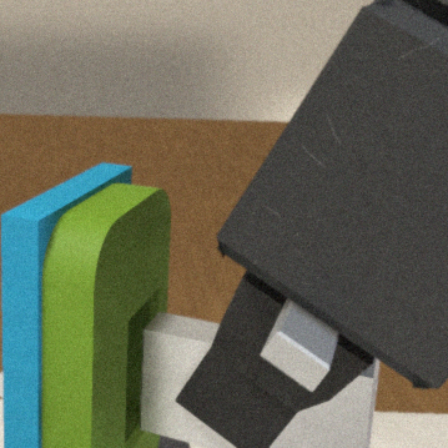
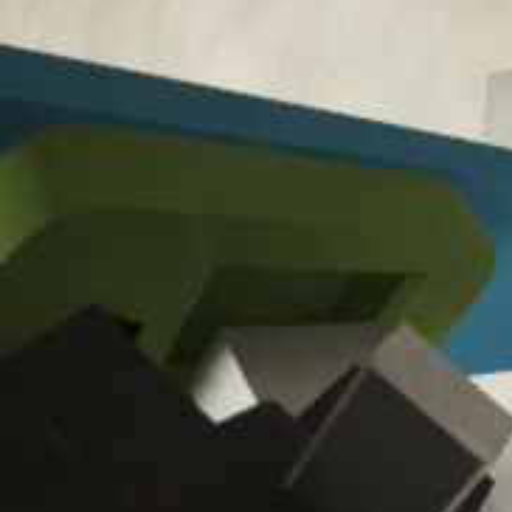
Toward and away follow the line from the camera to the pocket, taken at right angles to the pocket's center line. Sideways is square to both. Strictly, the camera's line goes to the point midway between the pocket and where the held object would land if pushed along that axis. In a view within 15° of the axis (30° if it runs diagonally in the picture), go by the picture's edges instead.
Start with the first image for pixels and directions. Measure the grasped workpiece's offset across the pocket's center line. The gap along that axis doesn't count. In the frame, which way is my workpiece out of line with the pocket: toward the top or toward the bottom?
top
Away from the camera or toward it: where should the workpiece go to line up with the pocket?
Away from it
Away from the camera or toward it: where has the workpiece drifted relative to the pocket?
Toward it
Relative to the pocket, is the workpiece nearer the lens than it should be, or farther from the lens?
Nearer
